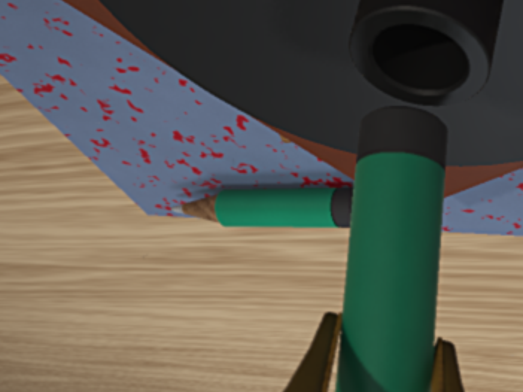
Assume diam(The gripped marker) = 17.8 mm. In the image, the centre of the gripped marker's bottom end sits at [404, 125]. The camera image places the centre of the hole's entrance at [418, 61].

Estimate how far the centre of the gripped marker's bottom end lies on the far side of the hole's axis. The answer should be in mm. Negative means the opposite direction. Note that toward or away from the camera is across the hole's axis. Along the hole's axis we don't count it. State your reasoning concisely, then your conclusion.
Leading end at [404, 125], hole at [418, 61]
Gap along the axis ≈ 6.3 mm
Pushed straight in, it lands at [410, 99]
Its miss has a component of 38.6 px further from the camera
Scale that way ≈ 3.21 px/mm
Offset = 38.6 / 3.21 = 12.0 mm
Answer: 12.0

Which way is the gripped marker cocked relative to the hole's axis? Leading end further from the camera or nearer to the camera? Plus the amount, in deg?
nearer, 7°

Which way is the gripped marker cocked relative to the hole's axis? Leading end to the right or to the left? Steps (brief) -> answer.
Leading end at [404, 125]
50 mm back along its center line: [385, 370]
If it were straight, that would be at [350, 357]
The difference has a component of 37.5 px to the right
At about 5.51 px/mm, that's 37.5 / 5.51 = 6.8 mm
Its rear end leans asin(6.8 / 50) = 8° that way, so its leading end points to the left
Answer: left

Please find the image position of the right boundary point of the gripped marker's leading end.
[442, 130]

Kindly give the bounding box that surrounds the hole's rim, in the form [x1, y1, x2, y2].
[371, 26, 466, 93]
